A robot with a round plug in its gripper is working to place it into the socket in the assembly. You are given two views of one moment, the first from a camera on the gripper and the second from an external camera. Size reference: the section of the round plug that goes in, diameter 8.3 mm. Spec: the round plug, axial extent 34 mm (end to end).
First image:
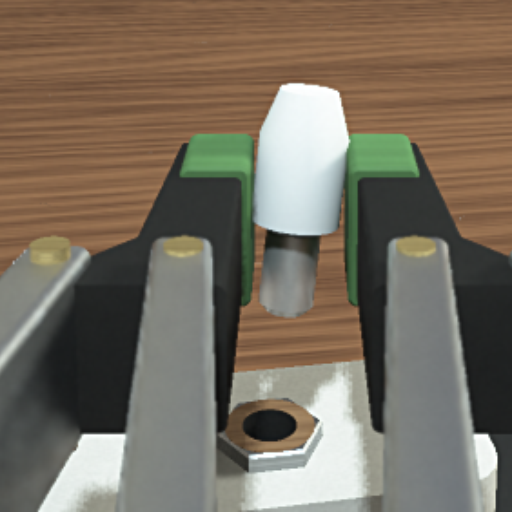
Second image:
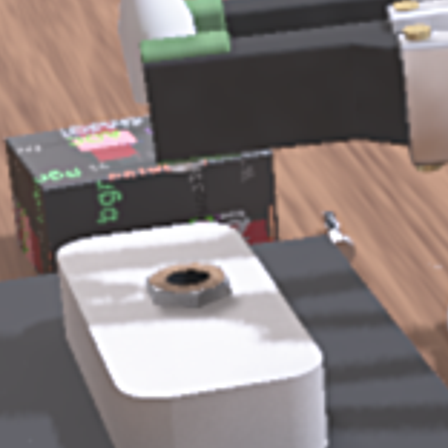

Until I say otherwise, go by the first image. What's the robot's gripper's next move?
Swing the round plug's rear end 6° left and 8° closer to the camera, pivoting on its lower end. Shift the round plug 2 mm left and 2 mm farther from the camera. Then slide it straight in.
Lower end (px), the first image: (284,310)
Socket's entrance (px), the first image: (269,425)
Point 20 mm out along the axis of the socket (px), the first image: (268,310)
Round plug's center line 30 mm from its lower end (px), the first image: (306,117)
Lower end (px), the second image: (187,166)
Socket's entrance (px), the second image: (187,277)
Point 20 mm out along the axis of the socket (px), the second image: (179,177)
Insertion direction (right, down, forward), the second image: [0.04, 0.89, 0.45]
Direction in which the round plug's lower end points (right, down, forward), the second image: [0.19, 0.91, 0.36]
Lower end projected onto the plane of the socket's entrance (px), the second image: (196,271)
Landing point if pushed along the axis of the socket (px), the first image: (285,432)
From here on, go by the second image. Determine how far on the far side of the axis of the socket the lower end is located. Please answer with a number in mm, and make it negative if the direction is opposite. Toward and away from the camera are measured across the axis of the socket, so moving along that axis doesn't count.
+3
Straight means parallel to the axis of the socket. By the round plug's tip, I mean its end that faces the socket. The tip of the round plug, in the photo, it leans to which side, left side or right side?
right
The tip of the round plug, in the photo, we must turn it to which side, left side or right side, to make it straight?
left
